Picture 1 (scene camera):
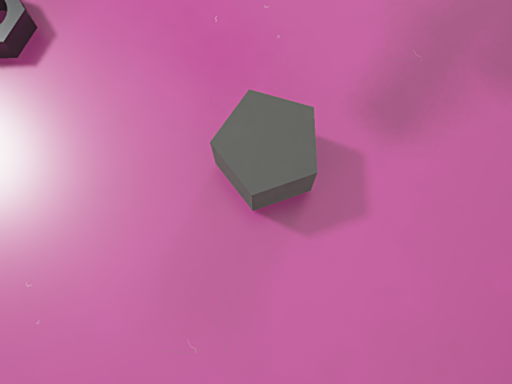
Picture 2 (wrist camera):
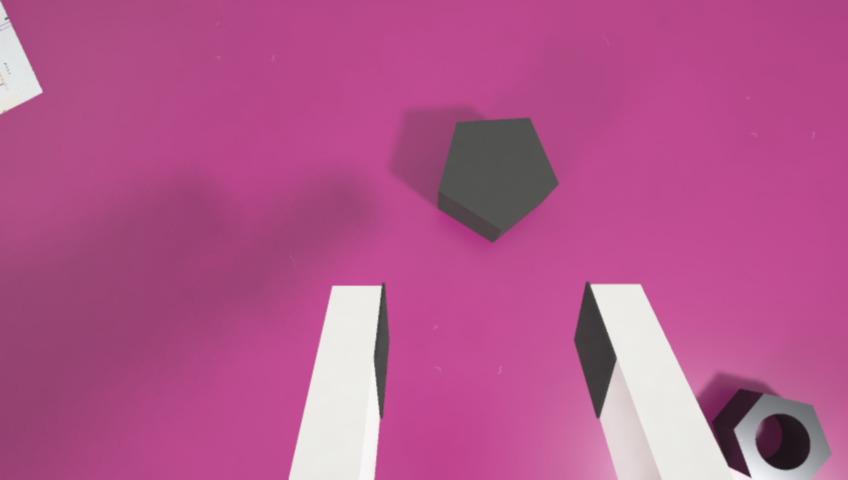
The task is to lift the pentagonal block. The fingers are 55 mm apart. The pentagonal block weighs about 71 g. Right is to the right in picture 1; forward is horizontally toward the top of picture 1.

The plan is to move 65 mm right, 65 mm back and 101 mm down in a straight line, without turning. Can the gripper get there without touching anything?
No
